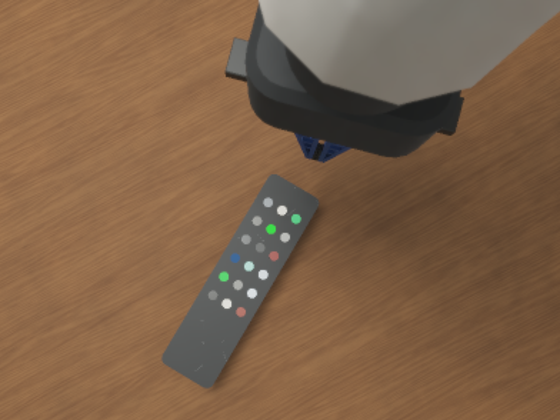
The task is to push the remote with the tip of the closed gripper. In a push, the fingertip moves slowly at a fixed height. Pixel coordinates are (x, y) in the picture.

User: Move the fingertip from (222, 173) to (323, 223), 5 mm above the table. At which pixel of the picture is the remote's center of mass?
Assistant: (241, 280)

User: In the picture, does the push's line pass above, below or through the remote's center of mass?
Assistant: Above it

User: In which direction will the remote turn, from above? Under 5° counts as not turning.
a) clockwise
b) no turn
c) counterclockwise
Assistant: a
